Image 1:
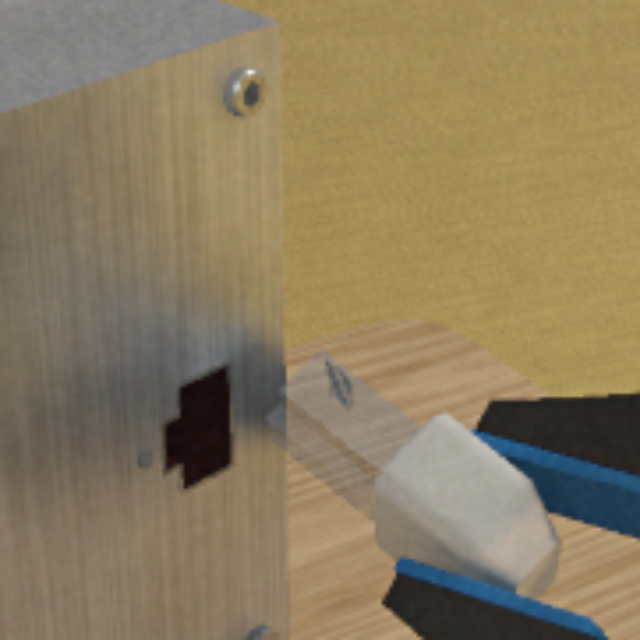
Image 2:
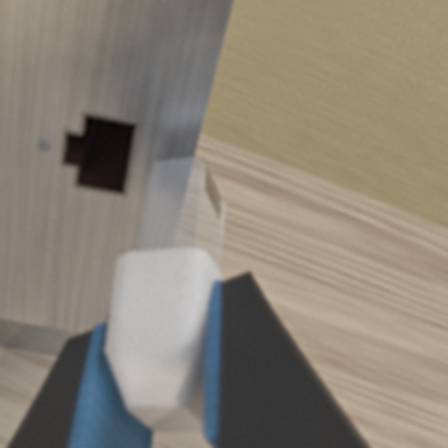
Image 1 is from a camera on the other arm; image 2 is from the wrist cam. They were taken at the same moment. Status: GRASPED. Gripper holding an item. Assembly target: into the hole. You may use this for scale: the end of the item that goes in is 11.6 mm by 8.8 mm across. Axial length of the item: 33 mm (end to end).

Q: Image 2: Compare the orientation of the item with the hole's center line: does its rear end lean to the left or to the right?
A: Right
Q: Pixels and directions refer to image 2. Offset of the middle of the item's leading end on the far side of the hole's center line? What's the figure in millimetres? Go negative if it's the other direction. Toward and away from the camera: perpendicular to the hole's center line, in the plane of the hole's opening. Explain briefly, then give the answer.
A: Image 2: tip at [191, 182], hole at [105, 155]
Image 1: tip at [303, 393], hole at [205, 427]
Let g be the gap along the axis, d the offset away from image 2's camera, and s the offset to the right in image 2
s ≈ 12.2 mm
In image 2 it looks 0.4 mm out along the axis: 0.58 g + 0.81 d - 0.08 s = 0.4
In image 1 it looks -7.8 mm across the axis (down is positive): 0.77 d - 0.64 s = -7.8
Solving: g = 2.4 mm, d = 0.0 mm
Answer: 0.0
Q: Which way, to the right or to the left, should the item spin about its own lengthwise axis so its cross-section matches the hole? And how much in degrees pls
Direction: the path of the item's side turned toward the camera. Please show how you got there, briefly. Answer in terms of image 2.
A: Across its tip, its midline runs from [160, 186] to [222, 179]
Matched to the hole, that would run from [158, 177] to [222, 187]
So it's rolled about 26° to the left
Answer: Right, 26°
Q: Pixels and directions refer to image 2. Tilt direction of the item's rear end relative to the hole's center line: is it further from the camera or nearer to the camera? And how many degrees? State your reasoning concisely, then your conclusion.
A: If it were straight, the item would be seen about 36° from end-on
It's seen about 56° from end-on
Its rear end leans 56 - 36 = 20° further from the camera, so its tip points nearer to the camera
Answer: Further, 20°
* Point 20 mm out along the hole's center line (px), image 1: [351, 497]
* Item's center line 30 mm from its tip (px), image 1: [515, 565]
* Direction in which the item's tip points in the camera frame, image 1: [-0.76, -0.62, 0.19]
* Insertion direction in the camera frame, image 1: [-0.81, -0.38, 0.45]
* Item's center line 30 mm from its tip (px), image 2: [171, 396]
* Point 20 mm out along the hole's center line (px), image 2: [78, 251]
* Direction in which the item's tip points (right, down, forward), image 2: [0.06, -0.91, 0.41]
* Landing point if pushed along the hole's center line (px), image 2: [192, 173]
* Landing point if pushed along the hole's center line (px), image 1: [287, 386]
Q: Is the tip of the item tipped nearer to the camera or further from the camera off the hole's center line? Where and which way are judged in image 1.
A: Nearer
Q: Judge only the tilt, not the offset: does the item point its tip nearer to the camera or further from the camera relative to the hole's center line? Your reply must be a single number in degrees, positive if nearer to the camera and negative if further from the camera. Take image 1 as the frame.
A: 15
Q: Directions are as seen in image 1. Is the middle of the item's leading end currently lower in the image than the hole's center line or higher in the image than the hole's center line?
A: Higher
